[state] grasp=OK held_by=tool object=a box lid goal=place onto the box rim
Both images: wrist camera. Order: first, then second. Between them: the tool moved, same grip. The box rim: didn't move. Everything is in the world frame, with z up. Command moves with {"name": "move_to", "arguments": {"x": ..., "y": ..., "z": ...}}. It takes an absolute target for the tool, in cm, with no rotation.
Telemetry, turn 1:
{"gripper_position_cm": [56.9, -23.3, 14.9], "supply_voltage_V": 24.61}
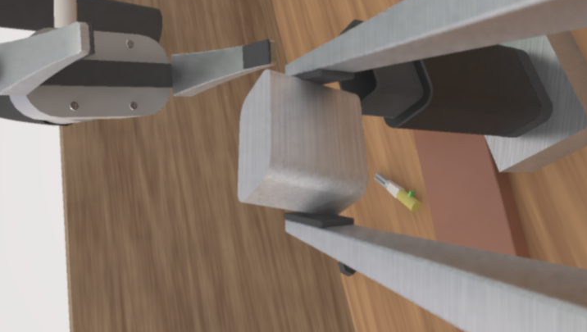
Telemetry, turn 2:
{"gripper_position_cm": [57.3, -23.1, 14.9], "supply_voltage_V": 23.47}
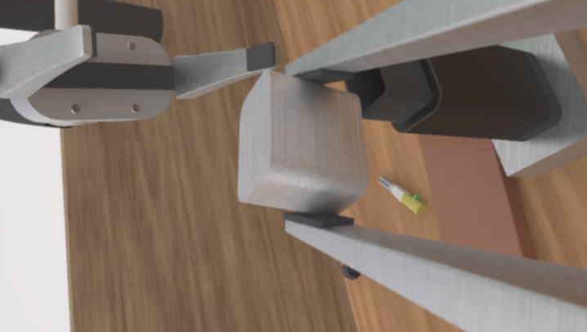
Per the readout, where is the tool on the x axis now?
57.3 cm

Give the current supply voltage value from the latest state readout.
23.47 V

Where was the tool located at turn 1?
[56.9, -23.3, 14.9]
